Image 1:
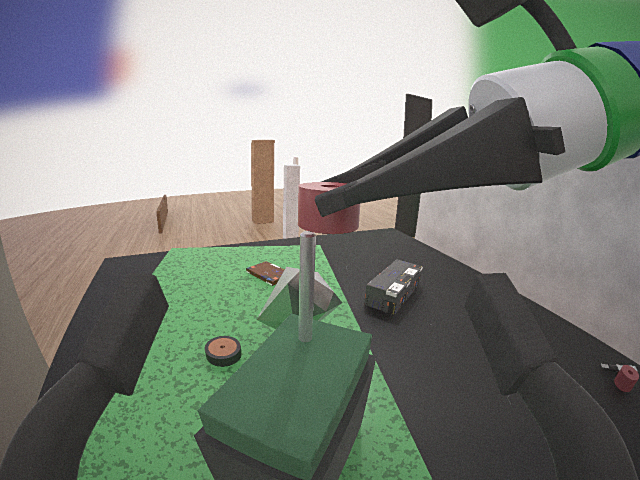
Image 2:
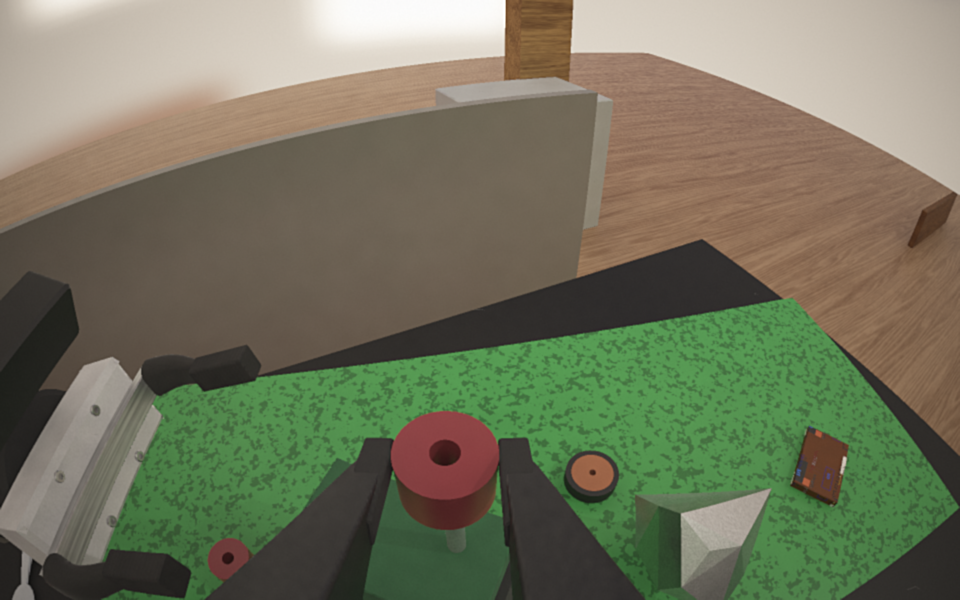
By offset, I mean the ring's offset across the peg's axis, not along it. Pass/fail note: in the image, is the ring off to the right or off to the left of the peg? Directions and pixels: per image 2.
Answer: Off to the left

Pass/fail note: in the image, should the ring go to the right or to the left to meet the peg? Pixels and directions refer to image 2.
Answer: To the right

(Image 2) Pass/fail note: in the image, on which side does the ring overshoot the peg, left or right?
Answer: Left

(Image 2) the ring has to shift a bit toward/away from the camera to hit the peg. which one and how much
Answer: away, 9.5 mm
